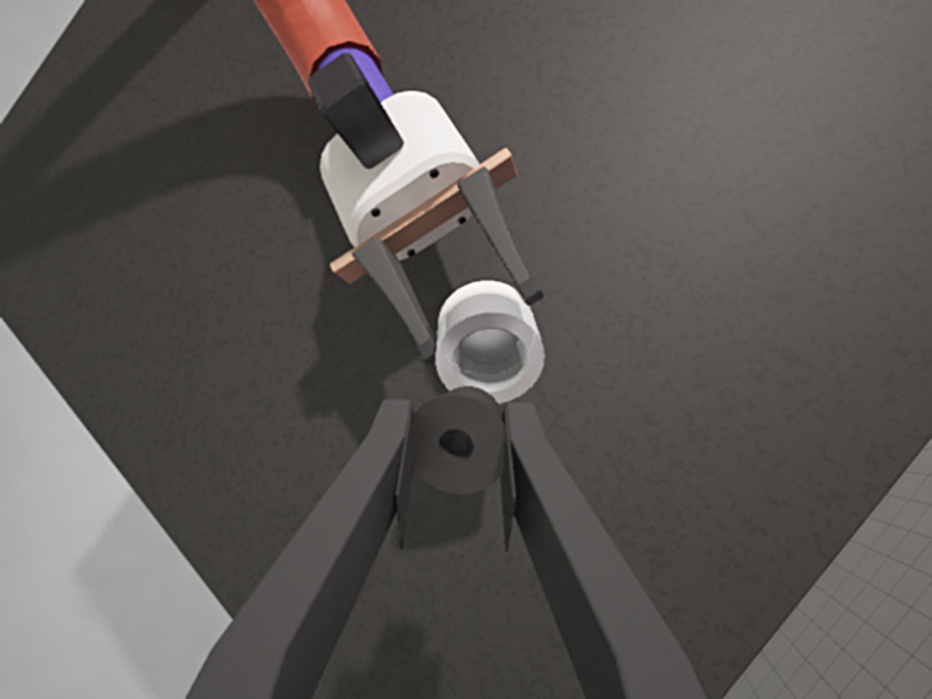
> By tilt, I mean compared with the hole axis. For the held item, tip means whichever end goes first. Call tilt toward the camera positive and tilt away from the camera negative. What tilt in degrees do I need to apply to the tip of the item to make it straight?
+18.6°

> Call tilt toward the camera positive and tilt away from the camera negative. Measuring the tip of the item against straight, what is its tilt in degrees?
-18.6°

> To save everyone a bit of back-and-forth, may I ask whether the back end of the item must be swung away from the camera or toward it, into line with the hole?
Away

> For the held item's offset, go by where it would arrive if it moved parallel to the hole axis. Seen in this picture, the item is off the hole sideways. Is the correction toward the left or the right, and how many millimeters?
Toward the right, 10.0 mm

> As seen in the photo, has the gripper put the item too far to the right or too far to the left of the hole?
It has put it too far to the left.

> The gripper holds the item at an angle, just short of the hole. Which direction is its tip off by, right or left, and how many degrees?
Right, 10.1 degrees

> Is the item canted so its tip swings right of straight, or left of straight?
Right

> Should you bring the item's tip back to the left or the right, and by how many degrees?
The left, 10.1°

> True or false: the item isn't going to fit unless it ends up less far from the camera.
True
